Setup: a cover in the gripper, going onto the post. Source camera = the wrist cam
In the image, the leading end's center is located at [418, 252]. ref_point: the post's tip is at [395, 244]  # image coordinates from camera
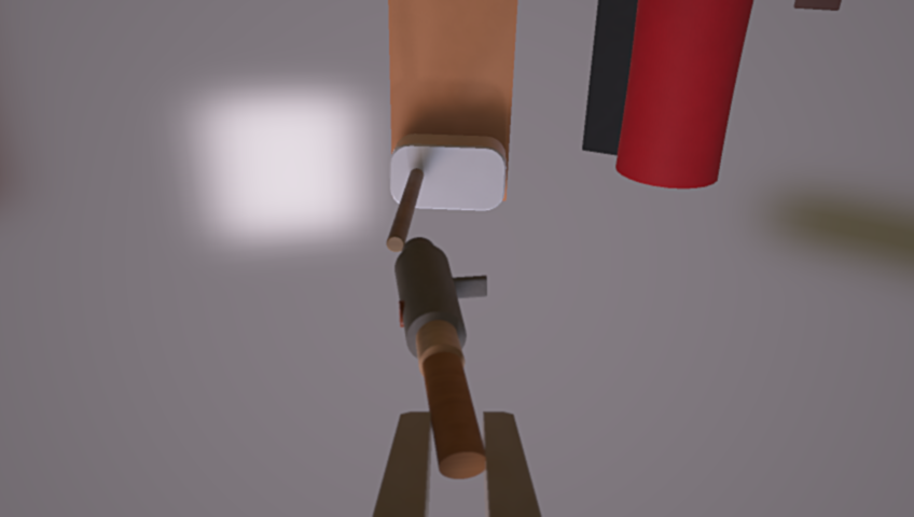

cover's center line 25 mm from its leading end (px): [427, 295]
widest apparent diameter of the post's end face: 19 px
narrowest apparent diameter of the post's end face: 17 px
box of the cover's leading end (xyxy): [401, 236, 435, 267]
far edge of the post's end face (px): [393, 252]
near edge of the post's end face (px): [397, 236]
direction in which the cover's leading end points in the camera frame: [-0.14, -0.43, 0.89]
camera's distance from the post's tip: 19.5 cm
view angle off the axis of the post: 26.1°
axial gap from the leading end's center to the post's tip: 9 mm
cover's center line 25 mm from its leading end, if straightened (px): [408, 296]
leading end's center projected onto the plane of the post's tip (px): [421, 238]
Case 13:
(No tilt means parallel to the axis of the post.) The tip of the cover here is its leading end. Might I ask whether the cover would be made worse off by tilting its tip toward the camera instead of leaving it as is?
No
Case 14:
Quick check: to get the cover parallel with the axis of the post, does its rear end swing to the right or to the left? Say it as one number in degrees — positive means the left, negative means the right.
10.2
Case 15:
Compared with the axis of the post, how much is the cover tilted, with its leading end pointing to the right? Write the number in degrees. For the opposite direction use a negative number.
-10.2
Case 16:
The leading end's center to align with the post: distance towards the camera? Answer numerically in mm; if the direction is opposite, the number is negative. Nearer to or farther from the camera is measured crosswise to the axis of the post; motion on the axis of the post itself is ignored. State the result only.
-4
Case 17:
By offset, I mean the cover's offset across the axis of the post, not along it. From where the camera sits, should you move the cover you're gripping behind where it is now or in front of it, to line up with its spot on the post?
Behind
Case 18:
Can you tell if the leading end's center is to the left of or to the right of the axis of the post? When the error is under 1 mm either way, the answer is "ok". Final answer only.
right
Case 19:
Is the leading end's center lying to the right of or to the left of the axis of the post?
right
